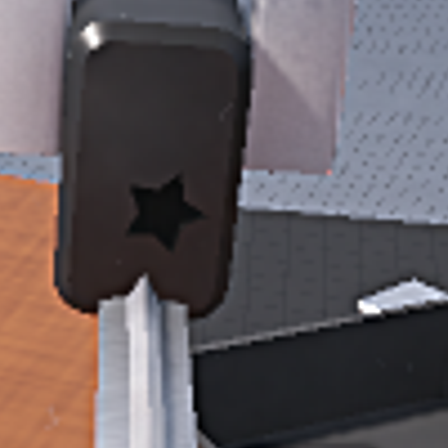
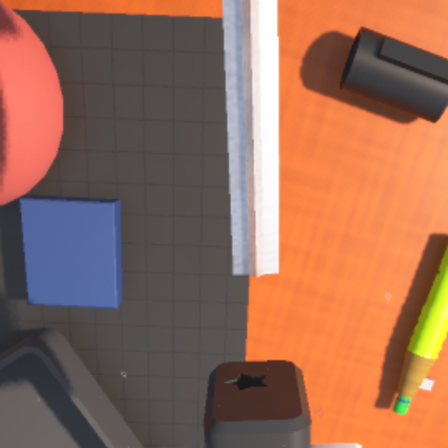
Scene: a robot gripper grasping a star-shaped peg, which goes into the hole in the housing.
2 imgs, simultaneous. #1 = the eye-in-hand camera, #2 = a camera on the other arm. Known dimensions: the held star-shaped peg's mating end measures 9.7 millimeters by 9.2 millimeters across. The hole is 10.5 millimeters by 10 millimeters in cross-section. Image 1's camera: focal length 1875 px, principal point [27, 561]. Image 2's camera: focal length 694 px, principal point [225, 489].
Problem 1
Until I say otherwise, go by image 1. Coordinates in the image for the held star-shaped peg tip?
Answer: [141, 316]

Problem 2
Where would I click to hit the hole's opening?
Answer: [163, 213]

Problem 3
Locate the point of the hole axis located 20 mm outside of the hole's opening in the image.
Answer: [166, 271]

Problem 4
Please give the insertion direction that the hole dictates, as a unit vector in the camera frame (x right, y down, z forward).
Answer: [0.04, -0.50, 0.87]

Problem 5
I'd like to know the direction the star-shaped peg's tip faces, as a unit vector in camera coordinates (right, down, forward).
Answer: [0.04, -0.50, 0.87]

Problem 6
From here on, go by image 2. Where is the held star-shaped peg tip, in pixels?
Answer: [256, 271]

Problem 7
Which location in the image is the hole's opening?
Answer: [247, 381]

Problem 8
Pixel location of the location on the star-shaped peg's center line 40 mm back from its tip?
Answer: [250, 50]

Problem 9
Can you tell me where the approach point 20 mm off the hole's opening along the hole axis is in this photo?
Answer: [244, 292]

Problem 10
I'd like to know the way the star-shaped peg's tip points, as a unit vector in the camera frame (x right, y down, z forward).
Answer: [0.05, 0.86, 0.51]

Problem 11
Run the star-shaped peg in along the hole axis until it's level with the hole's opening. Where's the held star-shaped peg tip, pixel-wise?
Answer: [258, 374]

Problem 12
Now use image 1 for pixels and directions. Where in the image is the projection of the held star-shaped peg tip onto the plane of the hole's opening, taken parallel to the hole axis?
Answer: [139, 245]

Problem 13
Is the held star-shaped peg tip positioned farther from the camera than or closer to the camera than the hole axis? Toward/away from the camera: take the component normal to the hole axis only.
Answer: Farther

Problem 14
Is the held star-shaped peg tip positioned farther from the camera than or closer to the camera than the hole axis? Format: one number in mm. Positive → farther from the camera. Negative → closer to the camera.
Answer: +4

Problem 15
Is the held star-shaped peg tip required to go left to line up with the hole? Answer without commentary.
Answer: No

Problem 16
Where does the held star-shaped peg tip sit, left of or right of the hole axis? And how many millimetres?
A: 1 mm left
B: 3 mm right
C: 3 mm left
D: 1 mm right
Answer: C

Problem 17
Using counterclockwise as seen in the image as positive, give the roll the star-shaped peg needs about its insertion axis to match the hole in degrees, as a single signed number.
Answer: -19

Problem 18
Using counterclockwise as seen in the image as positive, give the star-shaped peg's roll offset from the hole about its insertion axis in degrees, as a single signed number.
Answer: 19

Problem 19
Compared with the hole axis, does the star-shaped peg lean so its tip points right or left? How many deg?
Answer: 0°
